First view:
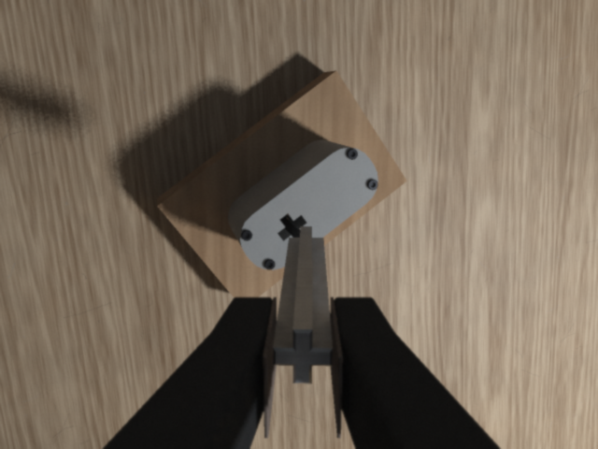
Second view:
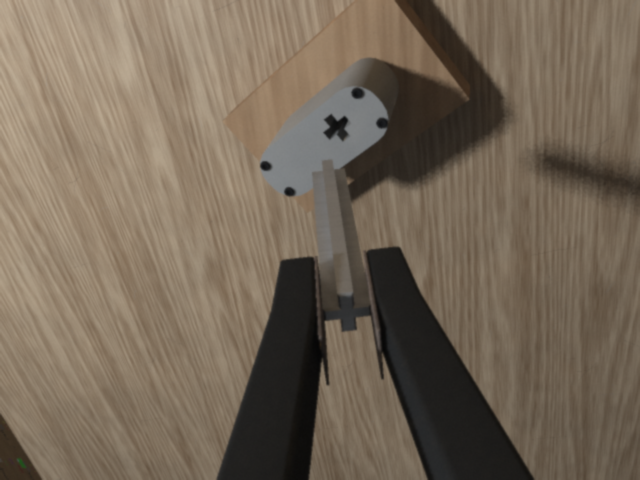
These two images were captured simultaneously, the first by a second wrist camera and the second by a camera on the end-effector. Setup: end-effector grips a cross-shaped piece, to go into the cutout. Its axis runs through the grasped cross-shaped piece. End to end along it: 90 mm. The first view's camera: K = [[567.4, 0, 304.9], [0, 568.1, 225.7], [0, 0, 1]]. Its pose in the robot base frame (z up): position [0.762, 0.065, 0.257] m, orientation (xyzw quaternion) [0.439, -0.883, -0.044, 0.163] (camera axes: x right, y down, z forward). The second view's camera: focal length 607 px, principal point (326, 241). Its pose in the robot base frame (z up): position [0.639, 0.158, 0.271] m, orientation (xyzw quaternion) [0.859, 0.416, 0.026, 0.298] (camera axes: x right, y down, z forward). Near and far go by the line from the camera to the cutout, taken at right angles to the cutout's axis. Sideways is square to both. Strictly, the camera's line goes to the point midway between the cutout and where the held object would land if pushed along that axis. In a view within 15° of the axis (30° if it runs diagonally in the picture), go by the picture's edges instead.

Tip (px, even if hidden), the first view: (306, 242)
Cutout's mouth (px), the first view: (292, 228)
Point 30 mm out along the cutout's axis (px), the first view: (310, 245)
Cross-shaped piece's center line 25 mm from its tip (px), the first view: (305, 263)
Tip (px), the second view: (328, 174)
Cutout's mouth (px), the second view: (337, 127)
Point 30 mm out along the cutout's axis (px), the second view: (322, 156)
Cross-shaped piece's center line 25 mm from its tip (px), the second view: (332, 203)
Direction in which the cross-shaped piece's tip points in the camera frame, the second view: [-0.05, -0.50, 0.86]
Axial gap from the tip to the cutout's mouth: 39 mm
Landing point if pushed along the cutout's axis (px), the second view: (346, 135)
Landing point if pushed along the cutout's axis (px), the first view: (283, 220)
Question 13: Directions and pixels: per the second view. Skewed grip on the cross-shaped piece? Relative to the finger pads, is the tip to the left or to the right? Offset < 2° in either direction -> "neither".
neither
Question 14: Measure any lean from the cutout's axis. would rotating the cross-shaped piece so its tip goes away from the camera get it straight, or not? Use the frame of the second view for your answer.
no
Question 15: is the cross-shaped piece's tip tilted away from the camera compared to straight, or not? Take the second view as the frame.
yes
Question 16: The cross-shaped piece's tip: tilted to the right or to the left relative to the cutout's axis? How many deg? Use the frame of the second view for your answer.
12° left
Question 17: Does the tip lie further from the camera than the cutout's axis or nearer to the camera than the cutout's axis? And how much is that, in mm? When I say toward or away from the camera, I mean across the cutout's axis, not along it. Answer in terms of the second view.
1 mm further
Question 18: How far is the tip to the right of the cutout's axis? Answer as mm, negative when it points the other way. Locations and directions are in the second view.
5
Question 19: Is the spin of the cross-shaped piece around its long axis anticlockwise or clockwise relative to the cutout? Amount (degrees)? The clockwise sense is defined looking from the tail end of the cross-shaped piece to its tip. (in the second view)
36° clockwise
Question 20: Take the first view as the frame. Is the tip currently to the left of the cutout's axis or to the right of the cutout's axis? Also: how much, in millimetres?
4 mm left
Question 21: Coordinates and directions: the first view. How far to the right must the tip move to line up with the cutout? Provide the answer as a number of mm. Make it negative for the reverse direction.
4
